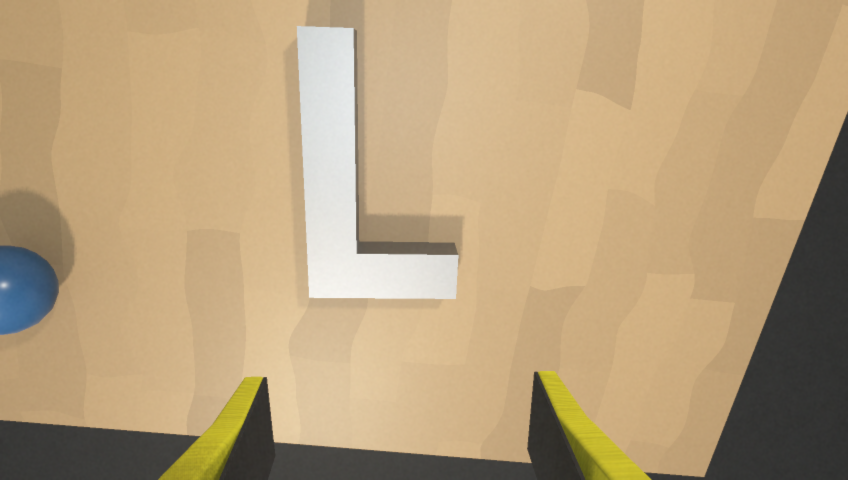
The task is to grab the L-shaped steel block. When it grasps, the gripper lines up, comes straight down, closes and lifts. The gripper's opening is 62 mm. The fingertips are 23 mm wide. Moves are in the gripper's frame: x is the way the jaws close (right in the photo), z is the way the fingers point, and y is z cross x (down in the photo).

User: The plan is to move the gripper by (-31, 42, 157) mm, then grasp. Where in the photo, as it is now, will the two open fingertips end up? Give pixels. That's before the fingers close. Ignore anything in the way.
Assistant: (288, 296) and (401, 295)

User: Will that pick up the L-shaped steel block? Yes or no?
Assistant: No

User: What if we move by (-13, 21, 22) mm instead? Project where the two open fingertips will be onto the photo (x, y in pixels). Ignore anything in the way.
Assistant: (251, 428) and (465, 423)

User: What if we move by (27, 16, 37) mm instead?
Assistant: (390, 380) and (582, 376)

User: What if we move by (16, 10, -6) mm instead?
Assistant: (338, 470) and (599, 463)
